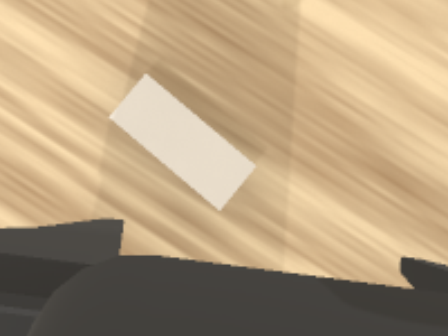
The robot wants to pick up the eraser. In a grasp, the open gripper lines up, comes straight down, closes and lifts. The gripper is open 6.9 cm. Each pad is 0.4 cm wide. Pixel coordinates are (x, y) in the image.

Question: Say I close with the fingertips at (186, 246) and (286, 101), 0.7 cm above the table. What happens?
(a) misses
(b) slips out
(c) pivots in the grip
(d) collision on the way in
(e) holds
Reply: e
